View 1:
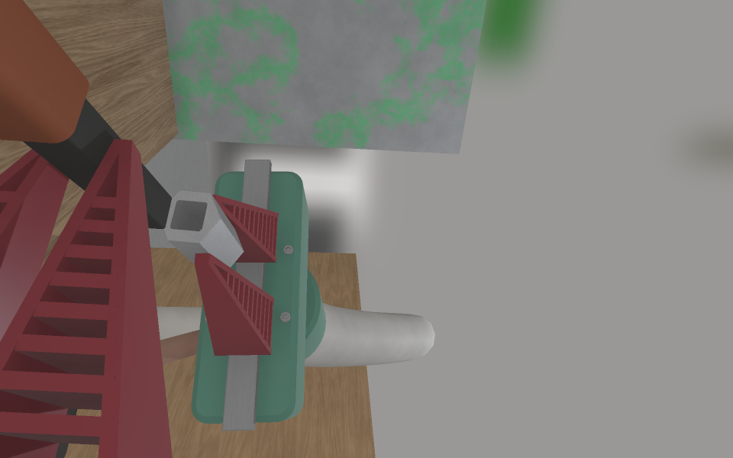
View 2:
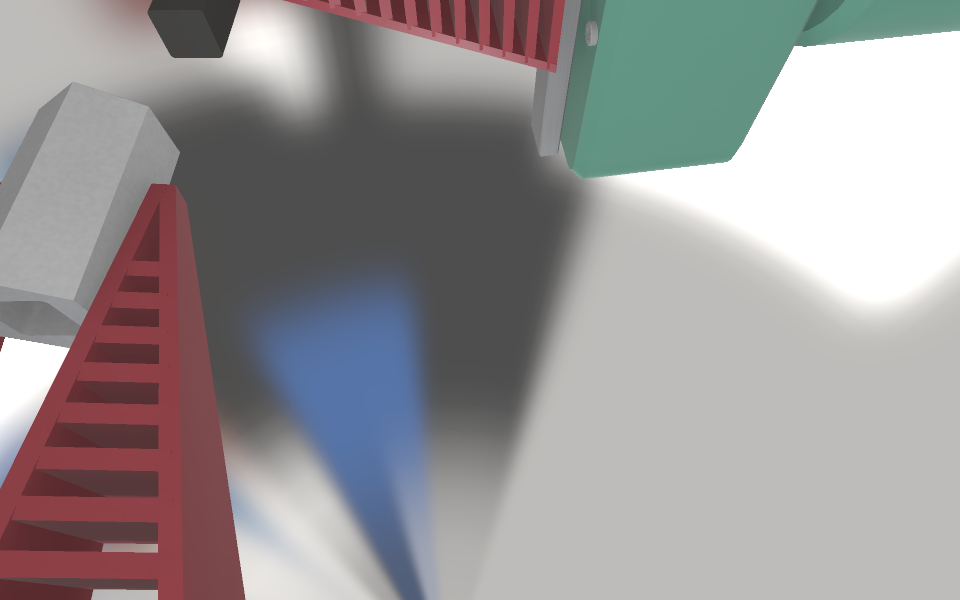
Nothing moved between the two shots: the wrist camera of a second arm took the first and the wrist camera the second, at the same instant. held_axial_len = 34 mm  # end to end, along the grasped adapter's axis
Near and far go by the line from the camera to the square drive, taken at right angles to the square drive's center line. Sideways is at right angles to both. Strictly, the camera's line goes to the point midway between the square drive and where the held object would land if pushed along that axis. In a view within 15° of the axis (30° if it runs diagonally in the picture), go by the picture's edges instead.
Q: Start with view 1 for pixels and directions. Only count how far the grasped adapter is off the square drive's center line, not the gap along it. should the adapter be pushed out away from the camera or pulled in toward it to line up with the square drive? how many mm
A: pulled in toward the camera, 3.5 mm
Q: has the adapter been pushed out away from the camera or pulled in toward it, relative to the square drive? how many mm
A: pushed out away from the camera, 3.5 mm
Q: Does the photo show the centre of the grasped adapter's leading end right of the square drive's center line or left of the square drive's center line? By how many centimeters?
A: 0.69 cm right
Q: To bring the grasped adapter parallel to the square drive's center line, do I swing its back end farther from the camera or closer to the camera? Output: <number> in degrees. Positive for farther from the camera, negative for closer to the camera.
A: 0.0
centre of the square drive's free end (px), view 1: (150, 211)
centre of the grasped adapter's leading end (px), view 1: (189, 215)
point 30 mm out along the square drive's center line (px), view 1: (187, 247)
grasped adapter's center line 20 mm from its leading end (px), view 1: (207, 236)
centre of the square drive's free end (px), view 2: (186, 34)
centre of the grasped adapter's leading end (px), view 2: (113, 130)
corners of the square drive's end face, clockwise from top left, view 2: (145, 10), (201, 10), (223, 57), (171, 58)
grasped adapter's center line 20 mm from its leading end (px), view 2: (70, 232)
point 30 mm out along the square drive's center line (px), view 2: (136, 166)
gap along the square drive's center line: 2.07 cm
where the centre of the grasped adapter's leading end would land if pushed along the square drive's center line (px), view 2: (148, 44)
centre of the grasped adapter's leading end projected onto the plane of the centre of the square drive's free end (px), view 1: (164, 186)
